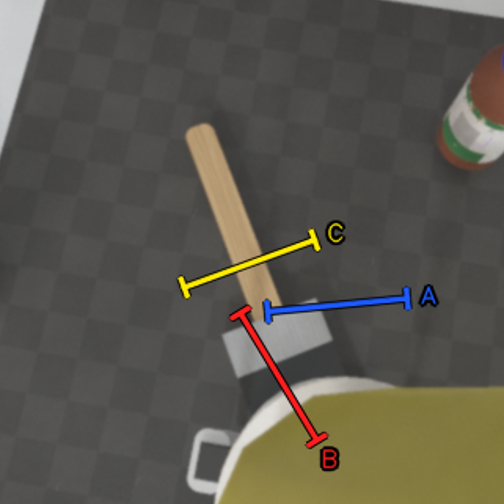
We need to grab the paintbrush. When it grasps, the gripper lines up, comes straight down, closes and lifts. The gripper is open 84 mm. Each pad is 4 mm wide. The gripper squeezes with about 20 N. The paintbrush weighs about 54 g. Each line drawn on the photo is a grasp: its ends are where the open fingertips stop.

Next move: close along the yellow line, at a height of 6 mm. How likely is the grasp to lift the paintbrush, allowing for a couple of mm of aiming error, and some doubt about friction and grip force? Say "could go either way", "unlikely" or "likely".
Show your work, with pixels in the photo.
Open fingertips: [184, 287] and [314, 239]
Way in: clear.
The fingers overlap it by 6 mm from their tips.
Width at the pads: 17 mm
Once gripped, the pads press on it head-on.
Weight: about 54 g
Center of mass: [268, 314], 33 mm horizontally from the middle of where it's gripped
The pads can hold that.
Answer: likely
